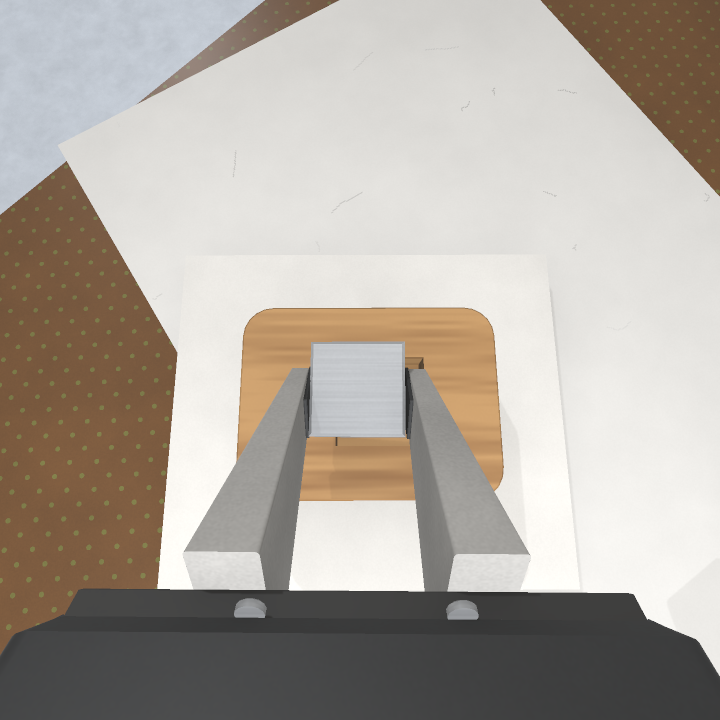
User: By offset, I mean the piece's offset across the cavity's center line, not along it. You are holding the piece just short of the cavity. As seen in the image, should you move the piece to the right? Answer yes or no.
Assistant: Yes

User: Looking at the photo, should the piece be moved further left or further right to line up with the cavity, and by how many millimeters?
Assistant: Further right, 7.3 mm

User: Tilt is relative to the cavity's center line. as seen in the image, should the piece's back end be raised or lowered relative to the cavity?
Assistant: it should be raised.

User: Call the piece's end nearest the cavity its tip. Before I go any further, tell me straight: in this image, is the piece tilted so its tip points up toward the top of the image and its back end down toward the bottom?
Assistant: Yes

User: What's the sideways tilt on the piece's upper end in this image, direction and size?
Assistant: Left, 3°
